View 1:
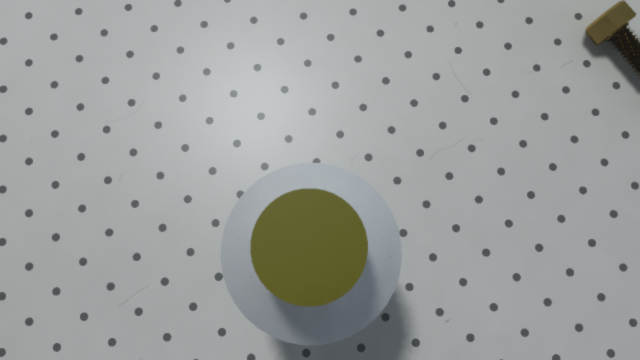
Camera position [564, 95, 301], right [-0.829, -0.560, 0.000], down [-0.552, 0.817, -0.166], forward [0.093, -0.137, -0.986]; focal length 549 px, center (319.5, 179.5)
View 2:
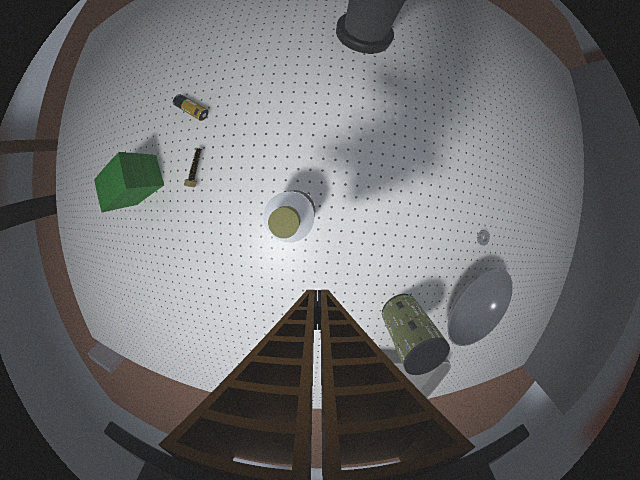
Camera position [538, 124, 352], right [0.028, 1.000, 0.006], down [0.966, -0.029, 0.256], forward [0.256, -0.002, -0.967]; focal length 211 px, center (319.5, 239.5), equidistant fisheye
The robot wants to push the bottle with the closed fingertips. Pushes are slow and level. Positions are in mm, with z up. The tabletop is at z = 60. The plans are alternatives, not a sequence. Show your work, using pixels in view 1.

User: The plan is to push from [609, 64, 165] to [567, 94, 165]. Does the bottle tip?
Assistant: Center of mass: [312, 254]
Path: [243, 73] to [313, 264]
The push is 105 mm up, and the edge of the base is 27 mm past the center of mass.
Tipping takes table friction over about 0.3, and most tables have more.
Answer: Yes

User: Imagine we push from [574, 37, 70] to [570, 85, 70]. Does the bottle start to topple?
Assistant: Center of mass: [312, 254]
Path: [376, 147] to [321, 243]
The push is 10 mm up, and the edge of the base is 27 mm past the center of mass.
Tipping takes table friction over about 2.7, and most tables have less.
Answer: No.
